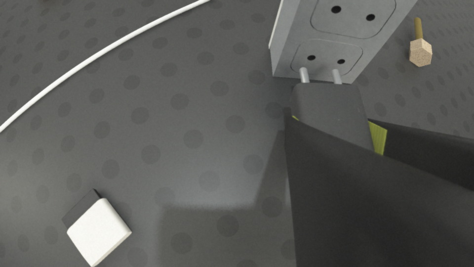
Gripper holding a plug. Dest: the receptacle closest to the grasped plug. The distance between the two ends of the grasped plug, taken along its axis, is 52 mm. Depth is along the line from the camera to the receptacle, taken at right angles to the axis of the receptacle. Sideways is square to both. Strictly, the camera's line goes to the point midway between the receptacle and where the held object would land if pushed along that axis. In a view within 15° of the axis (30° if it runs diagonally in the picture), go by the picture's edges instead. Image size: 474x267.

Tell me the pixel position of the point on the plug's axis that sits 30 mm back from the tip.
(329, 117)
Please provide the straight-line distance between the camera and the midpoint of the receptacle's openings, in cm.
14.6 cm
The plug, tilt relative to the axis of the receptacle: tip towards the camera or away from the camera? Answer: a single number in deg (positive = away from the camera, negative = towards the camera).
2
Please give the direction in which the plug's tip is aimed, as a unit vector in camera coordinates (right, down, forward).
[-0.01, -0.91, 0.41]
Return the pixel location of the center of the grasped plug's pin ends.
(319, 69)
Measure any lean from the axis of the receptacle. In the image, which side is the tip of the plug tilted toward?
Left
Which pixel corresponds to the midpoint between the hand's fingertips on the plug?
(326, 130)
